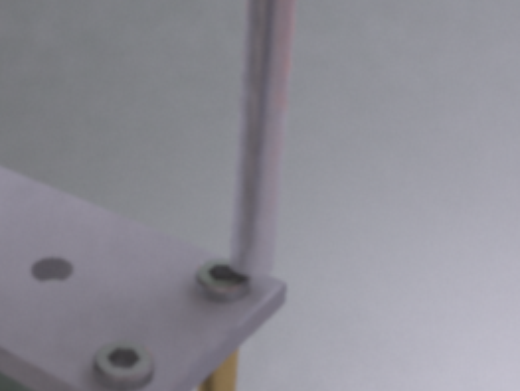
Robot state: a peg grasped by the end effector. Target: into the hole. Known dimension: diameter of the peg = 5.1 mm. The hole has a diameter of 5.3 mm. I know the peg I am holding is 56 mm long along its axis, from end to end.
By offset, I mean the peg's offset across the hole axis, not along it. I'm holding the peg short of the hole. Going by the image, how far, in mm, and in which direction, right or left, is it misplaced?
23.9 mm, right

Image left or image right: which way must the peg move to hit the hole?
Image left

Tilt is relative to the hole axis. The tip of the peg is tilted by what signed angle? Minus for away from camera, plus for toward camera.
+7°

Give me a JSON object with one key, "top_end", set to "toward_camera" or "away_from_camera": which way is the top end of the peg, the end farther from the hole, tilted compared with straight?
{"top_end": "away_from_camera"}

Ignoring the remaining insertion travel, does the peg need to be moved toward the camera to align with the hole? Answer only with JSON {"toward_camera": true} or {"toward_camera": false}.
{"toward_camera": false}
